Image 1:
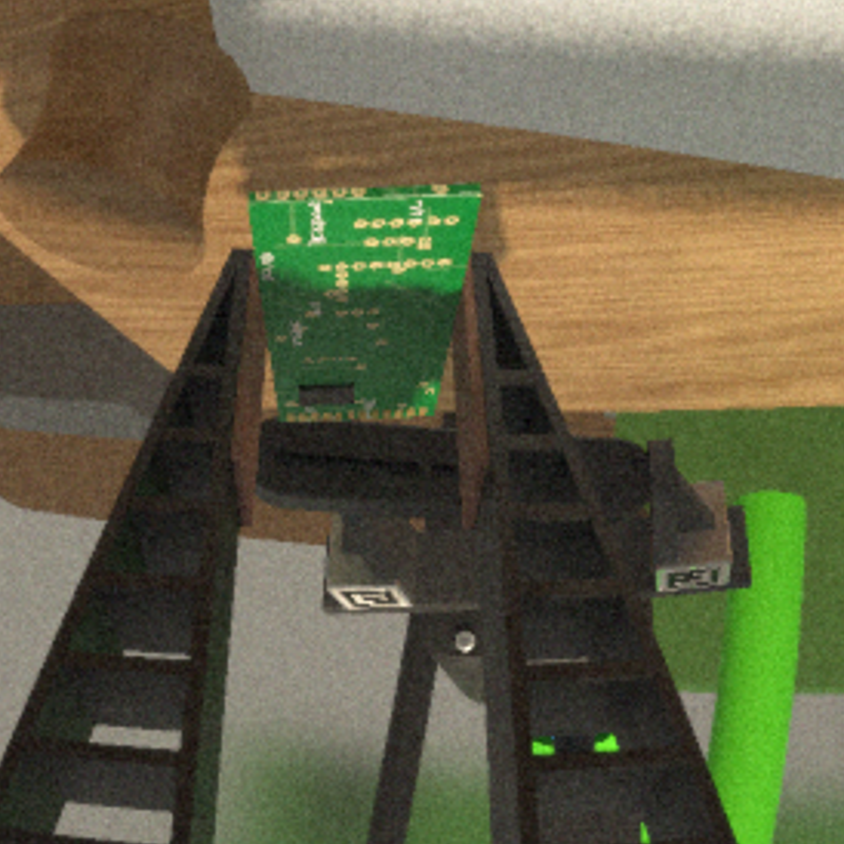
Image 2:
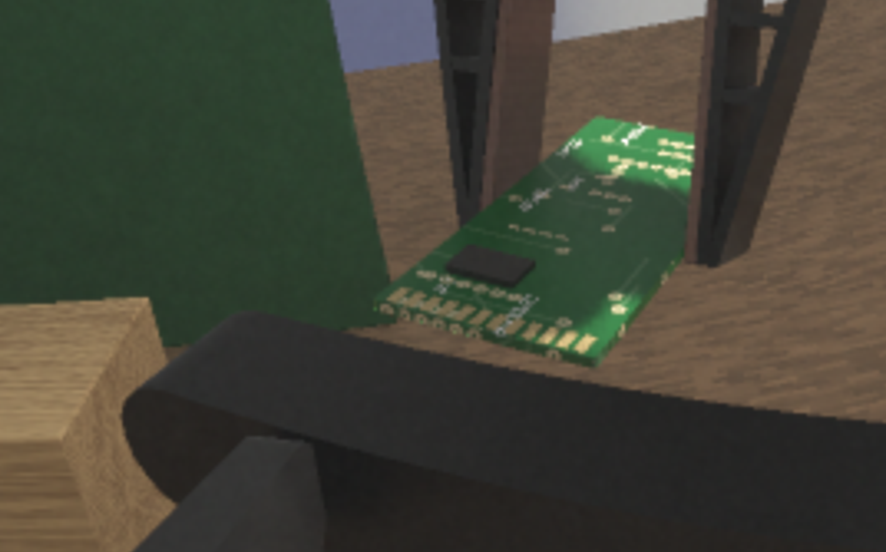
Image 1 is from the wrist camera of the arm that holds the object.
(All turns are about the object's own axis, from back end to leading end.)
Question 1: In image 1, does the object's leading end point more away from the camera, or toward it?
away

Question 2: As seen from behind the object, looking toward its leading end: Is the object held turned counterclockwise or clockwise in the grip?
counterclockwise

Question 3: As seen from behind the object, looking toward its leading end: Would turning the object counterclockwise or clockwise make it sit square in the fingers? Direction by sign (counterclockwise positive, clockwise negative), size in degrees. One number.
-4

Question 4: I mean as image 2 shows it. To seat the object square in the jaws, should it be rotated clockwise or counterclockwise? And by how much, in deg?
counterclockwise, 4°
